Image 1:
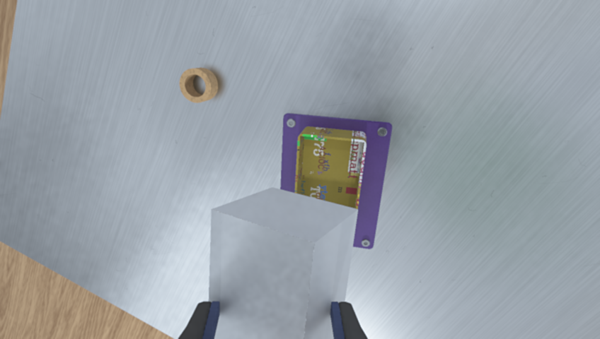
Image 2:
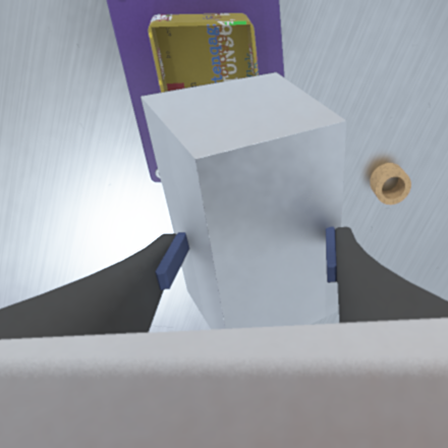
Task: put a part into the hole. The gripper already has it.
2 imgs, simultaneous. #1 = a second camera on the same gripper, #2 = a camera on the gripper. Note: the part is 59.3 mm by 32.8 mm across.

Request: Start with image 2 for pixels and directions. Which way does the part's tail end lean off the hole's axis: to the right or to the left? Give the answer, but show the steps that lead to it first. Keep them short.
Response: Leading end at (227, 191)
30 mm back along its center line: (281, 251)
If it were straight, that would be at (236, 249)
The difference has a component of 44.6 px to the right
At about 4.46 px/mm, that's 44.6 / 4.46 = 10.0 mm
Its tail end leans asin(10.0 / 30) = 19° that way, so its leading end points to the left
Final answer: Right

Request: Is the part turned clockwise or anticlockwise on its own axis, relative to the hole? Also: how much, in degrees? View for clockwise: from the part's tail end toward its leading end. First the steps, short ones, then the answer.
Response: Across its leading end, its midline runs from (167, 208) to (281, 175)
Matched to the hole, that would run from (167, 208) to (281, 175)
So it's rolled about 0°
Final answer: 0°

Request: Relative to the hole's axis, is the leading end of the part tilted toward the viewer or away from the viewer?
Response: Toward
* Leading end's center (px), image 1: (304, 275)
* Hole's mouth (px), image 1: (326, 190)
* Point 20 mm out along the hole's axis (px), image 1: (322, 205)
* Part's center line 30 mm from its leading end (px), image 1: (253, 321)
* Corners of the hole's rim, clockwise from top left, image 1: (300, 135), (364, 142), (351, 241), (294, 233)
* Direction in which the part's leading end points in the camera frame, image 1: [0.48, -0.16, 0.86]
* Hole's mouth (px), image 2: (214, 109)
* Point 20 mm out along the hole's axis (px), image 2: (217, 125)
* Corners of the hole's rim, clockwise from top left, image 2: (150, 26), (250, 24), (265, 174), (183, 183)
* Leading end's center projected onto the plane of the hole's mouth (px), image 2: (215, 106)
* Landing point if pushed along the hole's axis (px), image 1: (326, 192)
